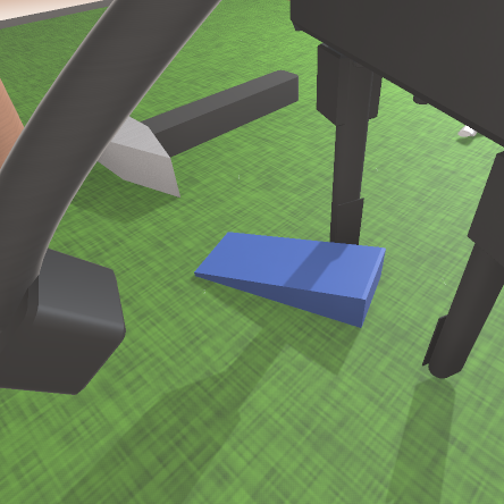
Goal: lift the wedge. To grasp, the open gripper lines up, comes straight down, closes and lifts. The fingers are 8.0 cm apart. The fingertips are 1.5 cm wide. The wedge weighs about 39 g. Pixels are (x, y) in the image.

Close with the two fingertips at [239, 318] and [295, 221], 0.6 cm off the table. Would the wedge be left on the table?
No.
